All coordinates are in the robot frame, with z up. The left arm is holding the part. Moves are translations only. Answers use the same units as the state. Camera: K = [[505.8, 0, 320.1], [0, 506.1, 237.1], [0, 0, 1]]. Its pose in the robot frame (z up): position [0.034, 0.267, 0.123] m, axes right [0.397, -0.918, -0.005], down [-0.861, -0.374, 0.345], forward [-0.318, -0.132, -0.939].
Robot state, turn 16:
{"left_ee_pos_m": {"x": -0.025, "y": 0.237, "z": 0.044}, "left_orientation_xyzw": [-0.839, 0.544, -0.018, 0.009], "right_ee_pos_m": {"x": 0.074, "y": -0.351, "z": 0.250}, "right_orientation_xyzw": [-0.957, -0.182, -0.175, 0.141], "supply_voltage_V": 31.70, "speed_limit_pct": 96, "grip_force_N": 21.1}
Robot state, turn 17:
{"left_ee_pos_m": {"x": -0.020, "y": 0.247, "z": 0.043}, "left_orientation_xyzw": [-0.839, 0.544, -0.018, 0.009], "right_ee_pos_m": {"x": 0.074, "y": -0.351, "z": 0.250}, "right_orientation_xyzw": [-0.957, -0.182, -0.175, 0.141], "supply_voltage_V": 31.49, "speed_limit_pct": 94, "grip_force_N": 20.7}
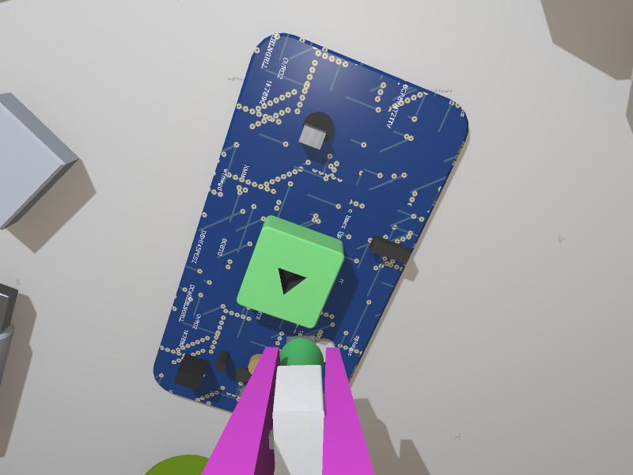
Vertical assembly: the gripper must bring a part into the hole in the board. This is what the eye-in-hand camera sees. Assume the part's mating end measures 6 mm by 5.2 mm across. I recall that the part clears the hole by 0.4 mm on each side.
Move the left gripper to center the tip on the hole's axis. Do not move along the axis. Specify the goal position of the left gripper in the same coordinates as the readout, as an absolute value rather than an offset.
{"x": -0.015, "y": 0.253, "z": 0.043}
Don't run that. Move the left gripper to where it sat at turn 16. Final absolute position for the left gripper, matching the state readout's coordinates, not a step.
{"x": -0.025, "y": 0.237, "z": 0.044}
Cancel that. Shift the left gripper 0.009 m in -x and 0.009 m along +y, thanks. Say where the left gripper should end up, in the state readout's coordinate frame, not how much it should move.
{"x": -0.029, "y": 0.256, "z": 0.043}
